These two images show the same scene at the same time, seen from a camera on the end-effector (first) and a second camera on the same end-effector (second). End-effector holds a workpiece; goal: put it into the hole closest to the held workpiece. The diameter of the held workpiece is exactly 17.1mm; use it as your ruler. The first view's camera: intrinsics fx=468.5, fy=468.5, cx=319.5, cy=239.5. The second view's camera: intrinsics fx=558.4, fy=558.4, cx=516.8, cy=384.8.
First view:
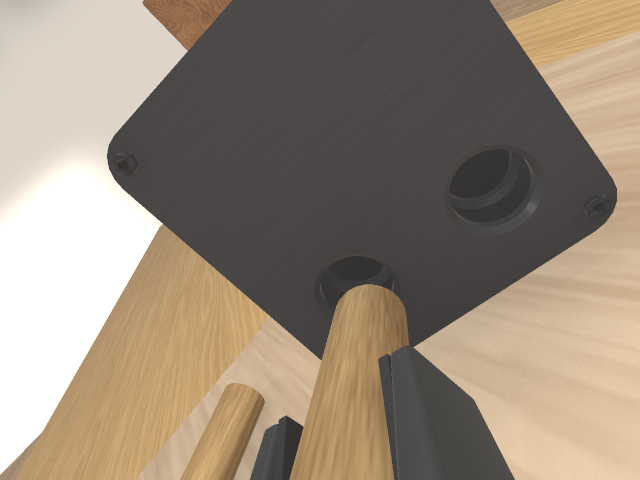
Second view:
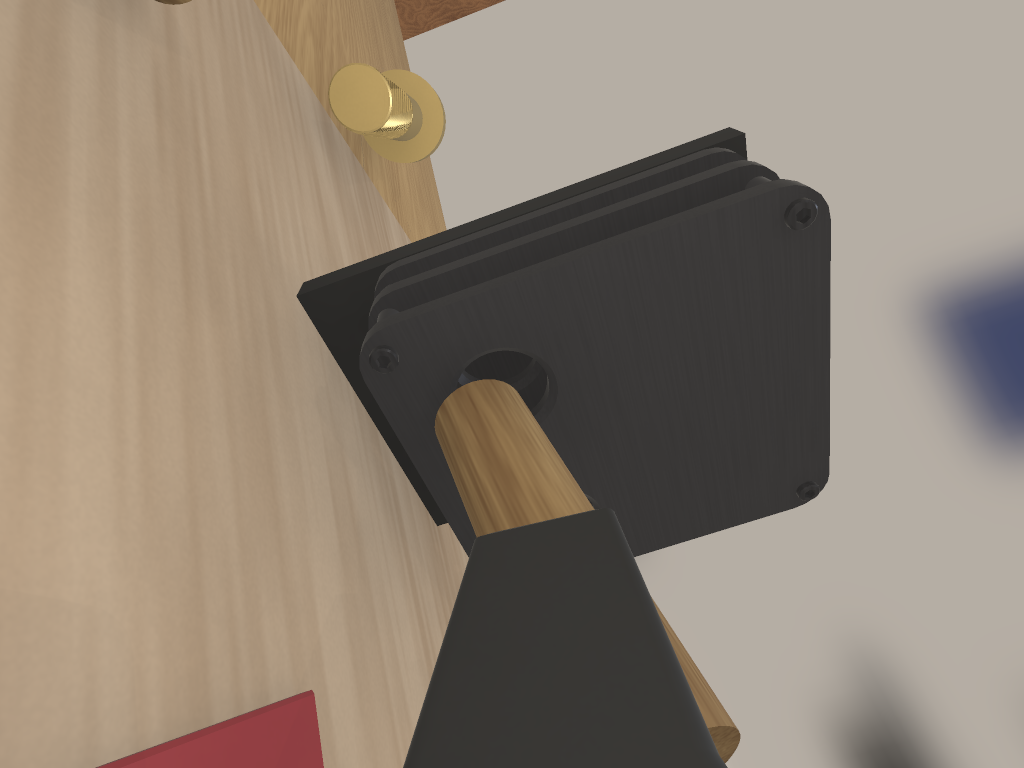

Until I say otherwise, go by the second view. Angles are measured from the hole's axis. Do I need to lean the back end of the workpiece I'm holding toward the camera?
Yes.

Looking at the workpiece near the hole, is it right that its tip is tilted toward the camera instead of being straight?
Yes

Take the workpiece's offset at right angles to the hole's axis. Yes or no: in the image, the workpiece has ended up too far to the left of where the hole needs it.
Yes

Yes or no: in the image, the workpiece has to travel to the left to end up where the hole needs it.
No

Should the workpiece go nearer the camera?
Yes

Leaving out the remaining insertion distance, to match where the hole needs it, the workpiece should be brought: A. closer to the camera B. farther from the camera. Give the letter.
A

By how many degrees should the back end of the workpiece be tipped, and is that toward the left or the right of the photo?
14°, toward the left.
